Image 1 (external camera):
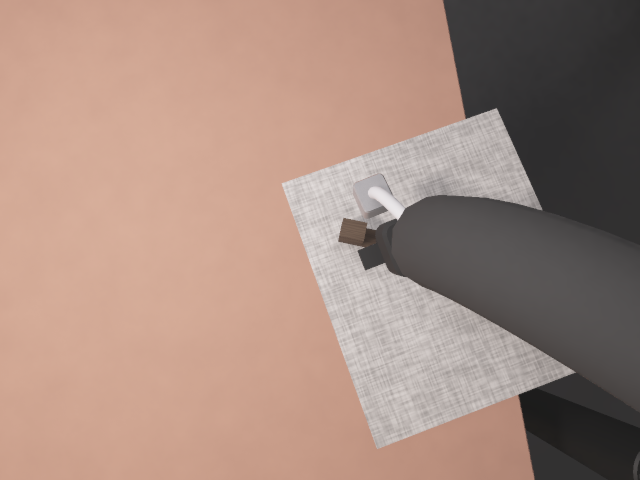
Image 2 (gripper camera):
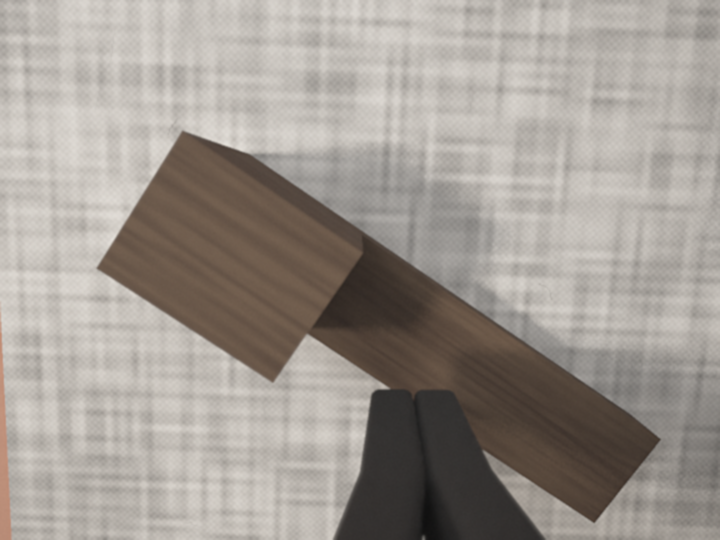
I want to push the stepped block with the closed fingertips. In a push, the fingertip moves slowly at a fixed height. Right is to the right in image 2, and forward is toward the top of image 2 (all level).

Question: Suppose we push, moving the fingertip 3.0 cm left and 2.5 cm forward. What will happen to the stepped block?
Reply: It slides, and turns clockwise by about 10° (seen from above).

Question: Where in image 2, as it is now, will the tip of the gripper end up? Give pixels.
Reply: (243, 293)

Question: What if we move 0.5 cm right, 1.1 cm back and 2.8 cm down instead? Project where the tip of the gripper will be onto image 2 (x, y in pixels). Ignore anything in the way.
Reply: (423, 420)

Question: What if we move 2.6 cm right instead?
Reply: (557, 427)

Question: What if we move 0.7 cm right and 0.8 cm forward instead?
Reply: (448, 385)

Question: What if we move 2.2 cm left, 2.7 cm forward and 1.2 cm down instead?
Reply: (299, 272)
